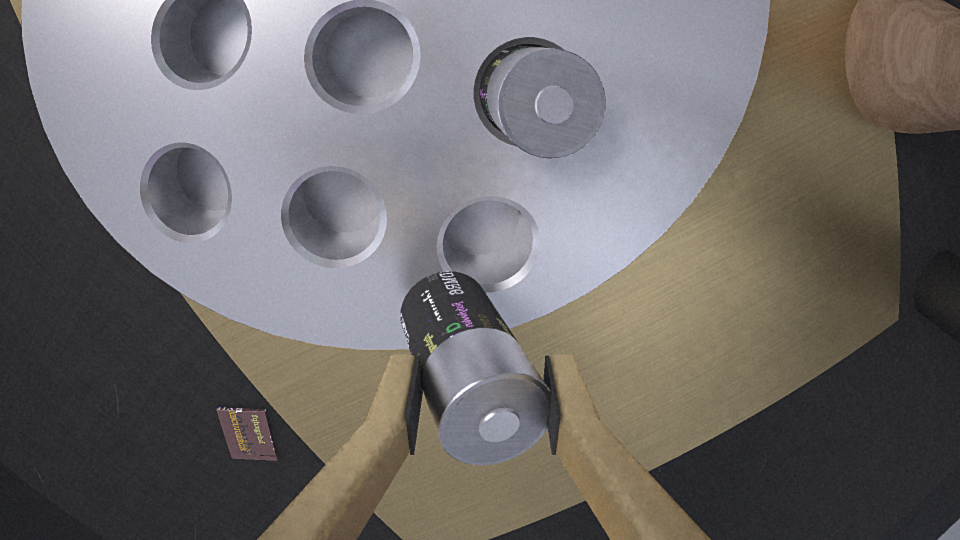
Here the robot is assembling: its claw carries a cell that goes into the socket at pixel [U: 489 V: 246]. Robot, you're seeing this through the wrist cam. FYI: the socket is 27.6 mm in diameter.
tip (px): (444, 311)
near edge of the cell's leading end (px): (434, 272)
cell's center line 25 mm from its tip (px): (467, 359)
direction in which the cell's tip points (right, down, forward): [-0.29, -0.41, 0.87]
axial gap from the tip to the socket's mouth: 0.011 m
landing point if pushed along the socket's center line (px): (441, 293)
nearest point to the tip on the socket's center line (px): (494, 261)
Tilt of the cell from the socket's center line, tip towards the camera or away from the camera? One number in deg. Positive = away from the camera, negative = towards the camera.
-2
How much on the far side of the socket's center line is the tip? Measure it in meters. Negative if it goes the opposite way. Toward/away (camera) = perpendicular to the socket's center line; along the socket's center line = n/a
0.012
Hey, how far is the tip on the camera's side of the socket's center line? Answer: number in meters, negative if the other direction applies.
-0.012
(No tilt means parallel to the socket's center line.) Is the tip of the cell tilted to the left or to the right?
The tip is tilted to the left.
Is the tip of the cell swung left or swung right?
It's swung left.
